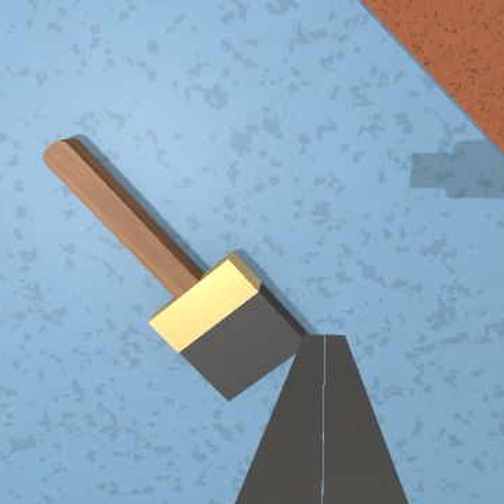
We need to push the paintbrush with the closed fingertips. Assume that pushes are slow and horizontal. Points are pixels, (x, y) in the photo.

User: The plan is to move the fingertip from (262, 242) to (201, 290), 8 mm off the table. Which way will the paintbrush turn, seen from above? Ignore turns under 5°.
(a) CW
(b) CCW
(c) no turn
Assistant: c
